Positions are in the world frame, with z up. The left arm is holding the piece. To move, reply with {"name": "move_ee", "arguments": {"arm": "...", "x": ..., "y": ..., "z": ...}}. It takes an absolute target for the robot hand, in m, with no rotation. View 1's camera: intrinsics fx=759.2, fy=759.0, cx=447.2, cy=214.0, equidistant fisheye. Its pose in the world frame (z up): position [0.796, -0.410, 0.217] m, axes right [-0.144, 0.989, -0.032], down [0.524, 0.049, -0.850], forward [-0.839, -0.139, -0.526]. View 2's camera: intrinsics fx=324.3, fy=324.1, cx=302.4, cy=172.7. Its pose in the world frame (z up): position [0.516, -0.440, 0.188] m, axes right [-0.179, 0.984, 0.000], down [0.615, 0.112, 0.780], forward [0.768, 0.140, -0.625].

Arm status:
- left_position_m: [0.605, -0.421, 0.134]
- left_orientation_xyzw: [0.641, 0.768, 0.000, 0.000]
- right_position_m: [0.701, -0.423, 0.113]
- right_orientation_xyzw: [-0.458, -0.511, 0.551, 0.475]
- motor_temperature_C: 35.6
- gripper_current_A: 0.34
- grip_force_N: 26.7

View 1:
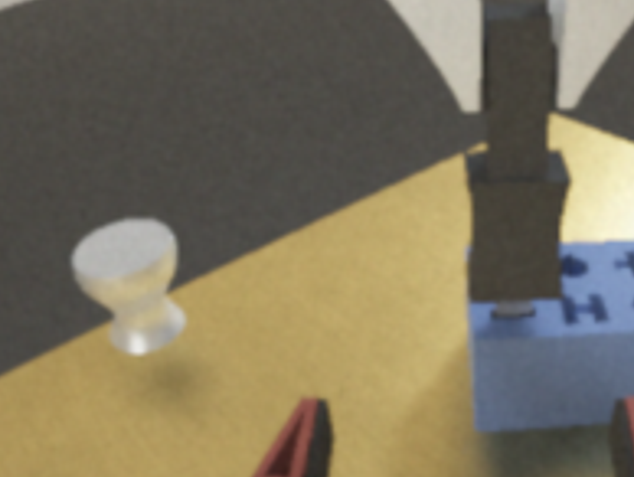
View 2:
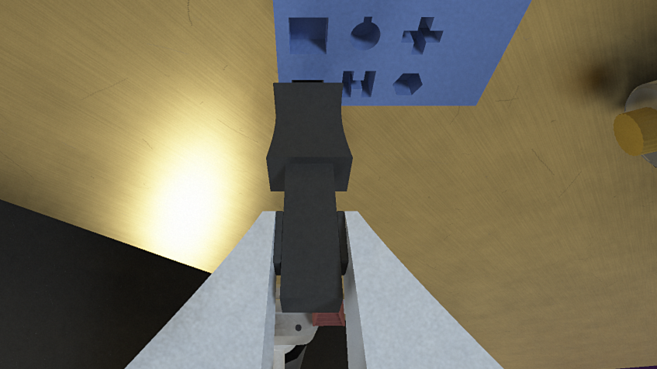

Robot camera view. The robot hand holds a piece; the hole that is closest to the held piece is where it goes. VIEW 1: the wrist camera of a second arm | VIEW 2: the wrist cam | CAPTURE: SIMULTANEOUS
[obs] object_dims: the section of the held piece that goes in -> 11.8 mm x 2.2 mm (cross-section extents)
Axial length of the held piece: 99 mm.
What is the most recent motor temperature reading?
35.6 C
